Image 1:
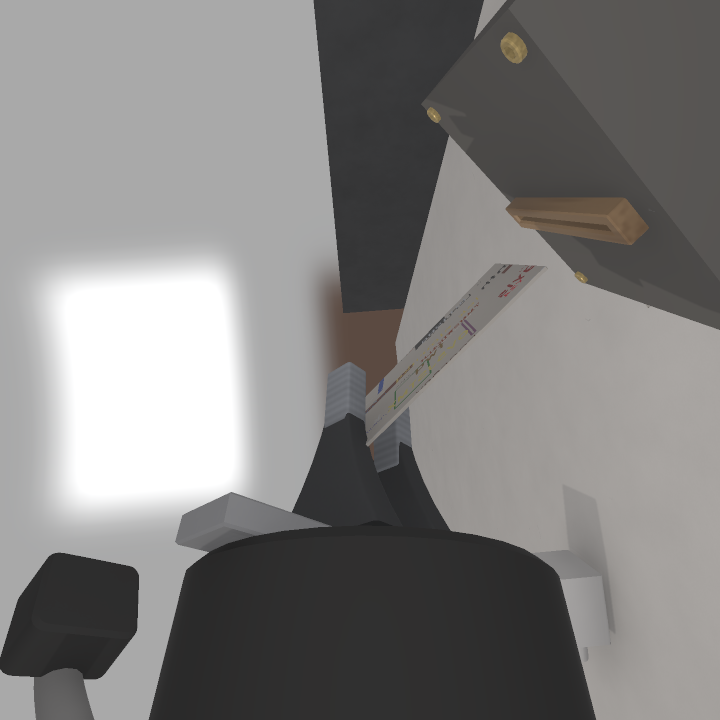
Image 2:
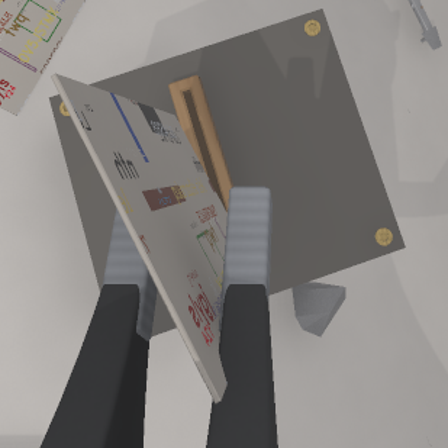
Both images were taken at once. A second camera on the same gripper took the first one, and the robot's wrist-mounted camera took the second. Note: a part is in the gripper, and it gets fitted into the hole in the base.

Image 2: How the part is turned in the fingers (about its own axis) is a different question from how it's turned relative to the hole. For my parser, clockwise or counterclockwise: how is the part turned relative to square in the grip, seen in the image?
counterclockwise

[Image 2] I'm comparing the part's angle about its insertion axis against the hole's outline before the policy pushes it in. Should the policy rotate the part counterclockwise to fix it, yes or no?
No.

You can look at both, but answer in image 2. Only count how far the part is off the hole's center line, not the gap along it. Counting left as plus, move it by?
4.8 mm

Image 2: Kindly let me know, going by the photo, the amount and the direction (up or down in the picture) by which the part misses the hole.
Down, 6.7 mm
